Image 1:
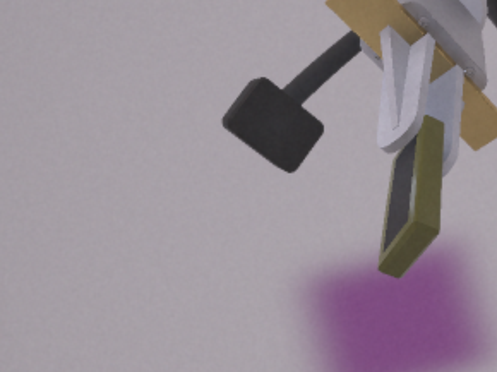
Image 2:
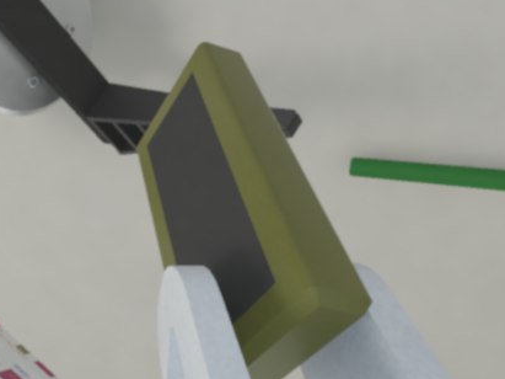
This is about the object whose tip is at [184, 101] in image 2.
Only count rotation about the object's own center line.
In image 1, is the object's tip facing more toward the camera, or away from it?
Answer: toward
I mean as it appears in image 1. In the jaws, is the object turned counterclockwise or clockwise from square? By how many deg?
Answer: 20 deg counterclockwise
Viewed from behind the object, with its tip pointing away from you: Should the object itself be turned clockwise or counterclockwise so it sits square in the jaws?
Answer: counterclockwise
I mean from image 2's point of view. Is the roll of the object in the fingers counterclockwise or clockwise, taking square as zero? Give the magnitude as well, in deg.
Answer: 20 deg clockwise
